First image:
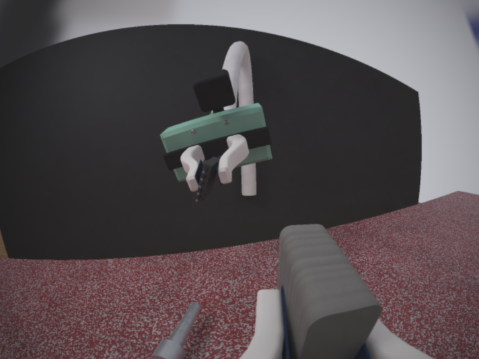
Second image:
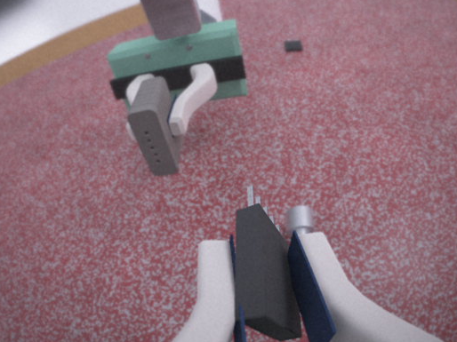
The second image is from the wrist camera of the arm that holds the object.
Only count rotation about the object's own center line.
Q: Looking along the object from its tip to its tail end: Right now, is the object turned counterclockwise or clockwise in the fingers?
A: Clockwise
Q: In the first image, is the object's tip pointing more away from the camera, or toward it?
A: Toward
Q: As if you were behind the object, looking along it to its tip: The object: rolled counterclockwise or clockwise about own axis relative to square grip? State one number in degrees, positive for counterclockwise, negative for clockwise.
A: 31.0
